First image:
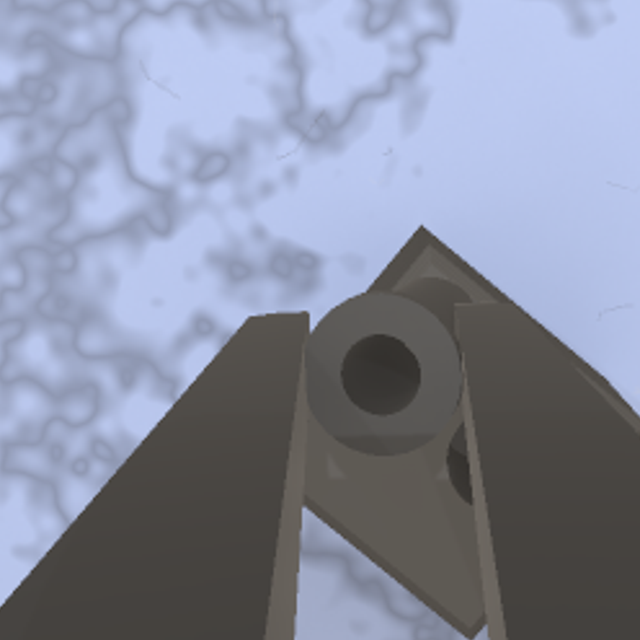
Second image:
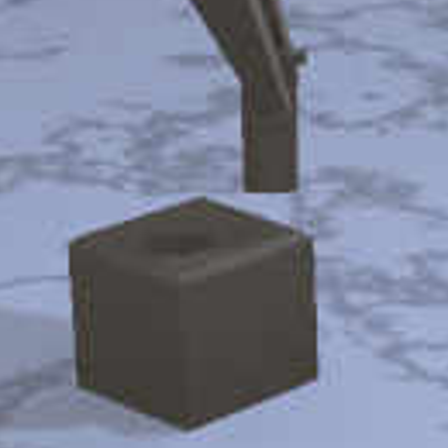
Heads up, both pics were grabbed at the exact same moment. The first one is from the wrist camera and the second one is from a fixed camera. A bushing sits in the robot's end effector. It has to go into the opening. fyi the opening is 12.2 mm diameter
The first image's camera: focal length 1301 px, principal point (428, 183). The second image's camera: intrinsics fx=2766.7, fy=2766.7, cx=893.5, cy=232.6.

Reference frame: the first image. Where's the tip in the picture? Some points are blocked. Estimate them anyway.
(431, 326)

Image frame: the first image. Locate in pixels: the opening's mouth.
(500, 460)

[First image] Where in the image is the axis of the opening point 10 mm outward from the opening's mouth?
(509, 484)

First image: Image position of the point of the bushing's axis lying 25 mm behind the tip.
(384, 371)

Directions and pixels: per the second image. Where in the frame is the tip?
(270, 189)

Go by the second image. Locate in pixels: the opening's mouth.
(178, 243)

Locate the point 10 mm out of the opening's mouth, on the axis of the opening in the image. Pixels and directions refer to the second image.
(175, 194)

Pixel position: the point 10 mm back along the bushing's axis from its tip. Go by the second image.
(270, 138)

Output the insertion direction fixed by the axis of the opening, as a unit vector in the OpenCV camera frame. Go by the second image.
[-0.04, 0.93, 0.35]

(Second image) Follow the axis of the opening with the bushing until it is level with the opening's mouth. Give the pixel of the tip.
(272, 229)

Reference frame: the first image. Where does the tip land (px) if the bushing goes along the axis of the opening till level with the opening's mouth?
(428, 314)

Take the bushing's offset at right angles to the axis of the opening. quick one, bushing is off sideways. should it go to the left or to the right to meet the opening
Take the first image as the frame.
to the right

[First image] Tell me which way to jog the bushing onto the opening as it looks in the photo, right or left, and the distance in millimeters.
Right, 8 millimeters

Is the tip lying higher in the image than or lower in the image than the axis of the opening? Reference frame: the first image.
Higher

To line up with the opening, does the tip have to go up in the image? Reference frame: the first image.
No

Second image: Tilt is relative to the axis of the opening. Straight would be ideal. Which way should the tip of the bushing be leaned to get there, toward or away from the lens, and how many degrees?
Away from the lens, 12°
